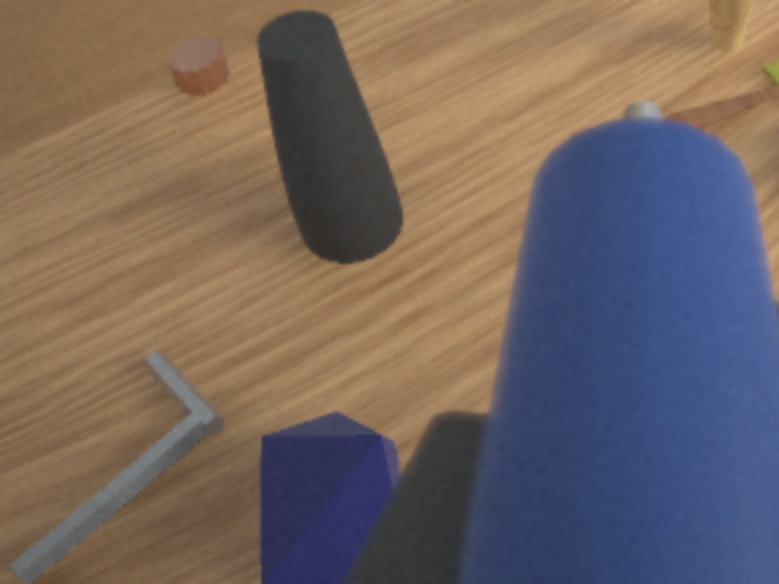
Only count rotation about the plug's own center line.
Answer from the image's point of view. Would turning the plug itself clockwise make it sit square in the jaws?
No

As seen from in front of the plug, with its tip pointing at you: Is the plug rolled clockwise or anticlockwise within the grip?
Anticlockwise
